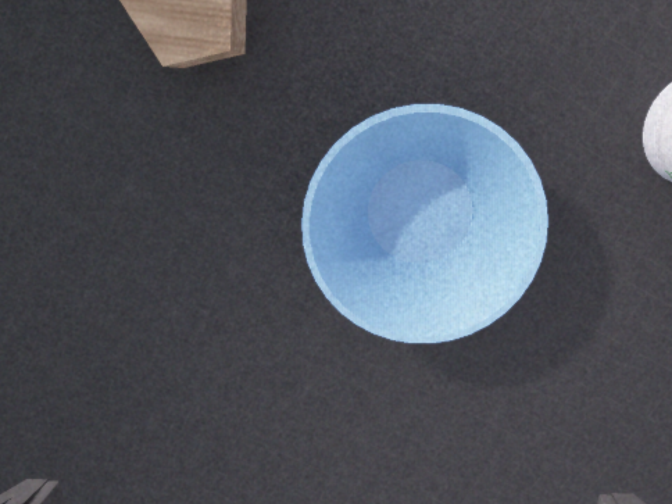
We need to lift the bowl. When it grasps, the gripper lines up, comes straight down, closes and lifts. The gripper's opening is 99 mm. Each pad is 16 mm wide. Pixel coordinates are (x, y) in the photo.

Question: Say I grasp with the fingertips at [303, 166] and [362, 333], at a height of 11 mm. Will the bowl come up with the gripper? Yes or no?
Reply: No
